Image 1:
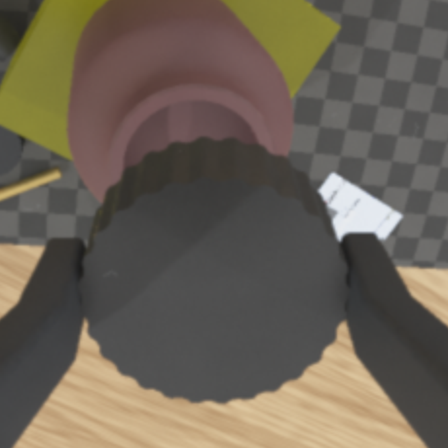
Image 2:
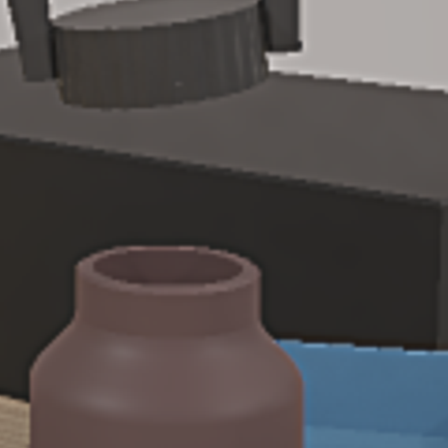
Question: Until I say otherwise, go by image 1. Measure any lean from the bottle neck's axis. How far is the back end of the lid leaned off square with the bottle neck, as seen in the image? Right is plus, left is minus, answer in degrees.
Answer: -7°
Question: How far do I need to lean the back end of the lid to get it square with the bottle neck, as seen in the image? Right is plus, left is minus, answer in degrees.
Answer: 7°
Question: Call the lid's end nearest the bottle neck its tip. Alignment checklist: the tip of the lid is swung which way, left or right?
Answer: right
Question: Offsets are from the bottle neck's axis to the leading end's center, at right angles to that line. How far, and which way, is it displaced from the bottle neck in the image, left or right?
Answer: 1 mm left
